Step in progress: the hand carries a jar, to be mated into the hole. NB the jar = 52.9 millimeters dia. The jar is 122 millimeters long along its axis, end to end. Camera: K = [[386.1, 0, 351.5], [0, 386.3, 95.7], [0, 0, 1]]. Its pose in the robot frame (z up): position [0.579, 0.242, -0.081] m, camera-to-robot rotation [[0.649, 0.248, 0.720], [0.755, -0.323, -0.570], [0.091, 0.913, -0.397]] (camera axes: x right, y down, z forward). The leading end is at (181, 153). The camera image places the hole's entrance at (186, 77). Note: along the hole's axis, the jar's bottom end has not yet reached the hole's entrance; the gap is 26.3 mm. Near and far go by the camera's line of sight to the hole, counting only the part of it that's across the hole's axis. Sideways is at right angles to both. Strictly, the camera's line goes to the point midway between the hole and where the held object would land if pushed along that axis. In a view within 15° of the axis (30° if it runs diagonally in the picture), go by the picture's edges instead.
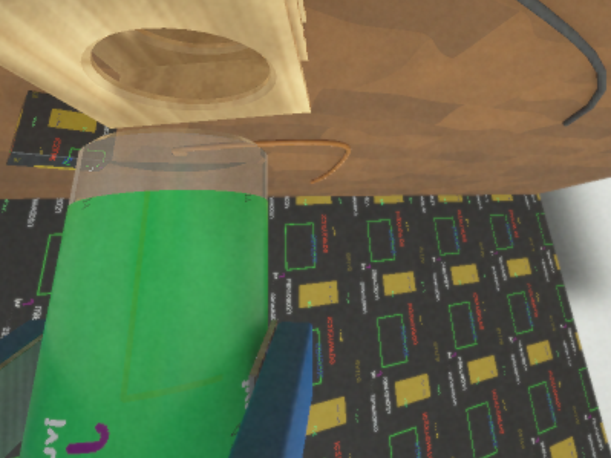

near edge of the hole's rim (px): (190, 34)
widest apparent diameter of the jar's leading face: 172 px
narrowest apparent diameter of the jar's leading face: 44 px
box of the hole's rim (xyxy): [89, 32, 270, 108]
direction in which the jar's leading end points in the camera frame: [-0.09, -0.91, 0.39]
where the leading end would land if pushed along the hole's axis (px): (187, 78)

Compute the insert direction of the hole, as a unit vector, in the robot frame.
[0.00, 0.00, -1.00]

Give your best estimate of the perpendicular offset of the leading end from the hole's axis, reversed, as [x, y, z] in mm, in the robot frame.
[-0.5, 0.4, 0.0]

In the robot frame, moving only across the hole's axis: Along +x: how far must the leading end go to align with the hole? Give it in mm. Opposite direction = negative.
-0.5

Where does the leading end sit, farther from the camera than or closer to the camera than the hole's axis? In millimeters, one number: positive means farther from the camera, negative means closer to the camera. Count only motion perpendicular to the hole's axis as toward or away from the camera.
0.6
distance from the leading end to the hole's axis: 0.7 mm
